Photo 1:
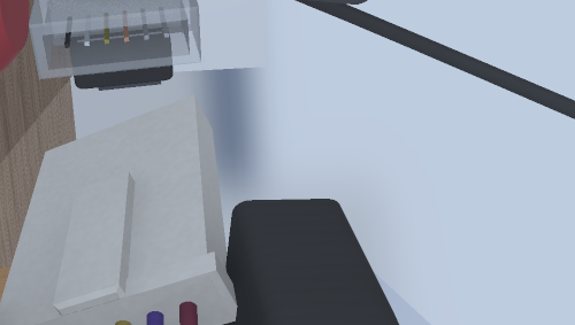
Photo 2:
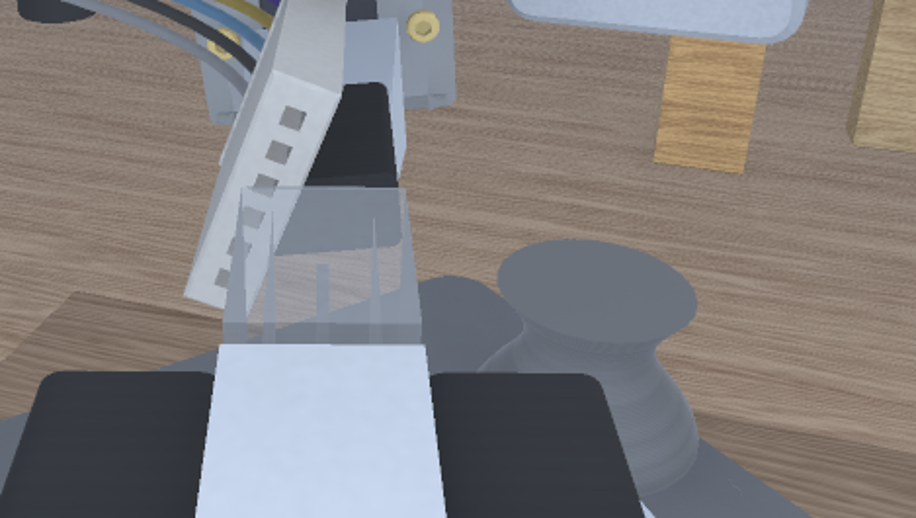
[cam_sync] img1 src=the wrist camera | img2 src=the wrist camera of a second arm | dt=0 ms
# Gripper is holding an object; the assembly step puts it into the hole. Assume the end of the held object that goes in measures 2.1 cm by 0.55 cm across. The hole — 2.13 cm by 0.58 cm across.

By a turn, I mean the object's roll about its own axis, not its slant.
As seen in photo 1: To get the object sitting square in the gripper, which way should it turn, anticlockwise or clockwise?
Clockwise

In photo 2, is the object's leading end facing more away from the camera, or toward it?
Toward
